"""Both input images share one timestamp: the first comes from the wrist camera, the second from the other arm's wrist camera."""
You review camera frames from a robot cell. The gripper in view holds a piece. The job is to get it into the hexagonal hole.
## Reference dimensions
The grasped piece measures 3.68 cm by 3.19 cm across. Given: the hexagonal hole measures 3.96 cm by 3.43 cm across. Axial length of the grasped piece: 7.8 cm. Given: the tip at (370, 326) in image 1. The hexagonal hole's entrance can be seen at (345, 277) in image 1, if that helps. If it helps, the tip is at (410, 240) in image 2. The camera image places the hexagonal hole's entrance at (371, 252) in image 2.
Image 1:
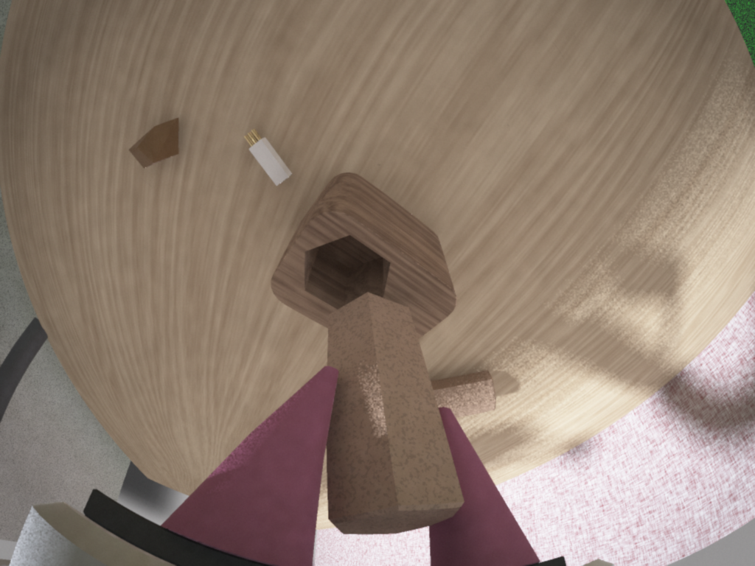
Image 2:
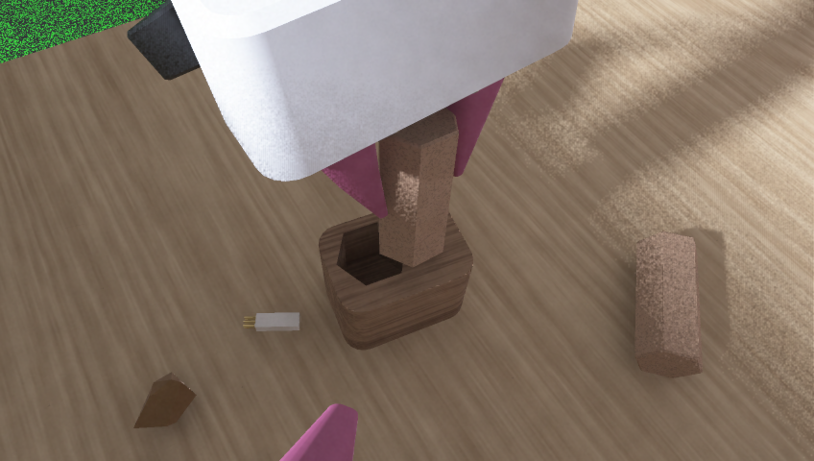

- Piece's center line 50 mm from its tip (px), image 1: (384, 434)
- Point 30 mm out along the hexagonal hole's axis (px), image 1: (336, 329)
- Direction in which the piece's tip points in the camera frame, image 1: [-0.12, -0.55, 0.83]
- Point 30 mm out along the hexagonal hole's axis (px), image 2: (371, 221)
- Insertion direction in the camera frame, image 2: [-0.04, 0.54, 0.84]
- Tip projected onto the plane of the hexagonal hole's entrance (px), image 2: (409, 251)
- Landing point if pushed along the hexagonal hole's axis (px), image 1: (370, 308)
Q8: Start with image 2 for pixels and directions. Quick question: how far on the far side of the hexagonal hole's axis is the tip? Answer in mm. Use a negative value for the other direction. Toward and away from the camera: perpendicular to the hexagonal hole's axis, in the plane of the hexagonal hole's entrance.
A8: +1.3
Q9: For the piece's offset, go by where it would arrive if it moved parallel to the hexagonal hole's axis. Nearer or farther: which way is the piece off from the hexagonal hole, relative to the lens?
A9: Farther
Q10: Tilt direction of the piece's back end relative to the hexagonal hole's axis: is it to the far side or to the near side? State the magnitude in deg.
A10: Far side, 8°
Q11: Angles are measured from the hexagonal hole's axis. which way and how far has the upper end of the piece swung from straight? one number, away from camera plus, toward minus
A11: +8°
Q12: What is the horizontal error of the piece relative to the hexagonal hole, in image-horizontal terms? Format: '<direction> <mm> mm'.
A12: right 19.7 mm
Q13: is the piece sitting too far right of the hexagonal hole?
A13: yes
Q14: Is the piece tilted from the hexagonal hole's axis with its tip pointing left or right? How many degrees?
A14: 0°
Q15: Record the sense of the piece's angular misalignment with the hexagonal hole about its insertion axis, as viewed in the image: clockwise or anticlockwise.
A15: anticlockwise
